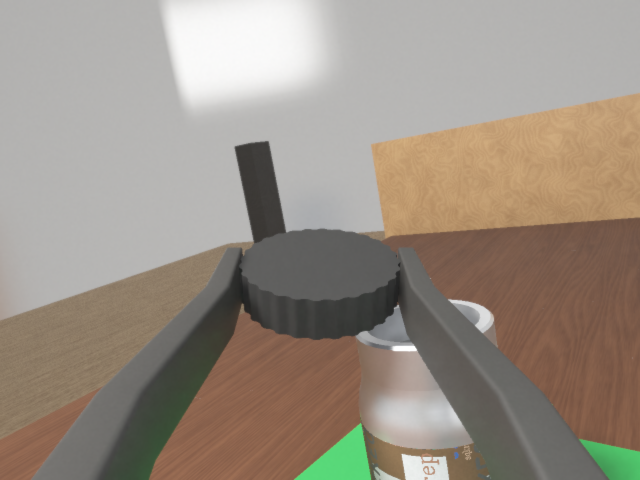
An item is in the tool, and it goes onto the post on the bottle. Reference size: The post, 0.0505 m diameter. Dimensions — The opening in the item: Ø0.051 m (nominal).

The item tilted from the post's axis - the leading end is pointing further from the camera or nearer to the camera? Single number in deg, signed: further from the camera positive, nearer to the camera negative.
+15
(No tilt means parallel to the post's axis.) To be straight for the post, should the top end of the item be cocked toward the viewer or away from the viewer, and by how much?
Away from the viewer, 15°
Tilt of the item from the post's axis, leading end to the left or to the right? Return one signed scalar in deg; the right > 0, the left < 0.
-11
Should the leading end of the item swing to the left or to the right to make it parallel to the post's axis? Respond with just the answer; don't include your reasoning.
right
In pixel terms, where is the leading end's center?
(319, 294)
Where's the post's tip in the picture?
(422, 320)
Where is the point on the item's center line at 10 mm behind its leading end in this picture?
(319, 270)
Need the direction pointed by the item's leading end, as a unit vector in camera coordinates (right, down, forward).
[0.00, 0.90, 0.43]
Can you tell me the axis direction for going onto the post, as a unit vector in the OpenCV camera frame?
[0.18, 0.97, 0.17]
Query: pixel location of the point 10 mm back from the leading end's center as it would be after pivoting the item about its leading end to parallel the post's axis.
(314, 268)
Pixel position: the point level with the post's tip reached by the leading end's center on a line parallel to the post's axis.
(327, 336)
